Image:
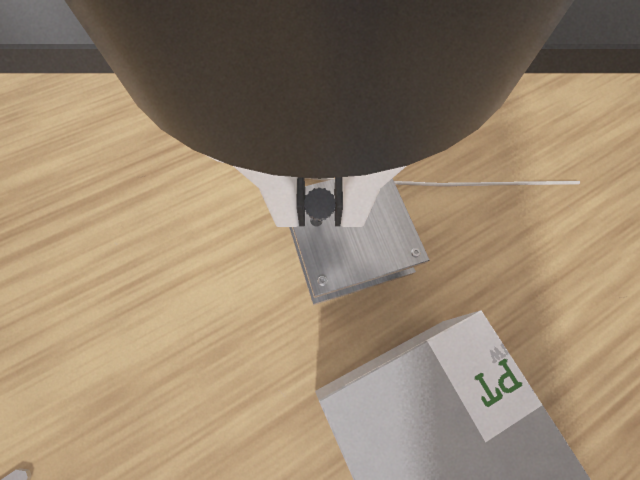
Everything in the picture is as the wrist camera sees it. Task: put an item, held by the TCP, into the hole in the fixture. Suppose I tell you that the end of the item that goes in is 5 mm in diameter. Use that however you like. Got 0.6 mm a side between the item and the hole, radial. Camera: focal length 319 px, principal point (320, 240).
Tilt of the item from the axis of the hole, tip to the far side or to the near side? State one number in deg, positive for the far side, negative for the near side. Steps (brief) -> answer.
Tip at (319, 216)
30 mm back along its center line: (319, 205)
If it were straight, that would be at (322, 184)
The difference has a component of 19.8 px to the near side
At about 2.28 px/mm, that's 19.8 / 2.28 = 8.7 mm
Its back end leans asin(8.7 / 30) = 17° that way, so its tip points to the far side
So: +17

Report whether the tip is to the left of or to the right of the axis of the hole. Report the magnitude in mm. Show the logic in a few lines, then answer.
Tip at (319, 216), hole at (316, 220)
Gap along the axis ≈ 4.2 mm
Pushed straight in, it lands at (318, 220)
Its miss has a component of 2.4 px right
Scale that way ≈ 2.04 px/mm
Offset = 2.4 / 2.04 = 1.2 mm
So: Right, 1.2 mm

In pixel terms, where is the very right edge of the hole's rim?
(322, 221)

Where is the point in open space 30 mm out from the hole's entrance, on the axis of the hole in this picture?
(319, 190)
